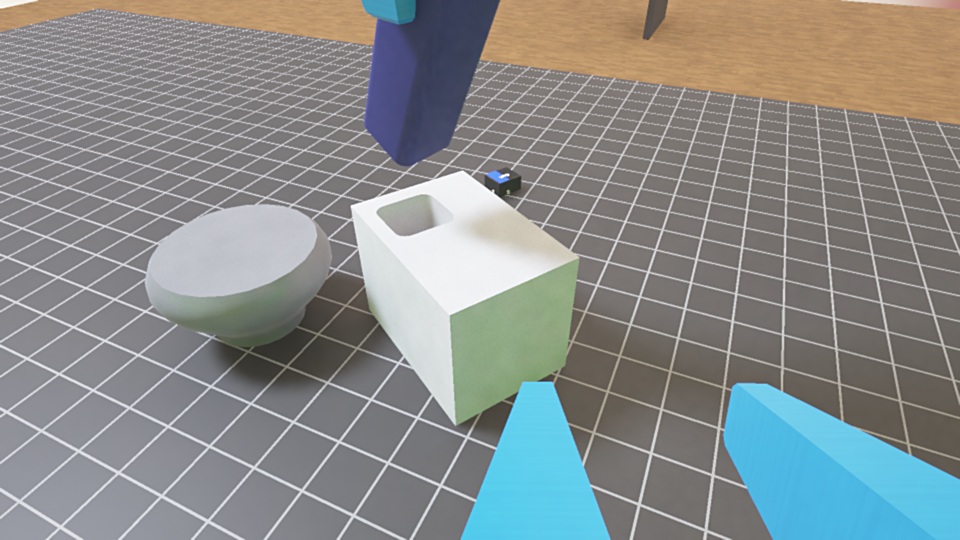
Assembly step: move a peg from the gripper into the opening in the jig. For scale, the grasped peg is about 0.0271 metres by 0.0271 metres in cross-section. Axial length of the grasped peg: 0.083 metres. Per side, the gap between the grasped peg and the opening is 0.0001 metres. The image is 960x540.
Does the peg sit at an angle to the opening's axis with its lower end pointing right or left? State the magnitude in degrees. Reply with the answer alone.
left, 12°
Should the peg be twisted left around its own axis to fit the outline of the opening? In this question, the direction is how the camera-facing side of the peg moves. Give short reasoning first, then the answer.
Across its lower end, its midline runs from [386, 106] to [430, 156]
Matched to the opening, that would run from [392, 104] to [424, 158]
So it's rolled about 12° right
So: yes
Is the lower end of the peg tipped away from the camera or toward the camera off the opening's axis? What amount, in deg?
away, 27°
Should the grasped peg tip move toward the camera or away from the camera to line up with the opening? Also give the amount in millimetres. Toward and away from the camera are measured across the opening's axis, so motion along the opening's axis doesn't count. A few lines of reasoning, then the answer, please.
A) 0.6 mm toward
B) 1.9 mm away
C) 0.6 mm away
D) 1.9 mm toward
Lower end at [408, 131], opening at [414, 214]
Gap along the axis ≈ 36.5 mm
Pushed straight in, it lands at [415, 211]
Its miss has a component of 2.4 px away from the camera
Scale that way ≈ 1.24 px/mm
Offset = 2.4 / 1.24 = 1.9 mm
So: D
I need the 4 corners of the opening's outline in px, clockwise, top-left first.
[371, 209], [427, 191], [459, 218], [400, 239]
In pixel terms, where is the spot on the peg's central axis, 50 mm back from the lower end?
[433, 24]
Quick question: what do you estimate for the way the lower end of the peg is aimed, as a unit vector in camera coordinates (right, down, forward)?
[-0.27, 0.43, 0.86]
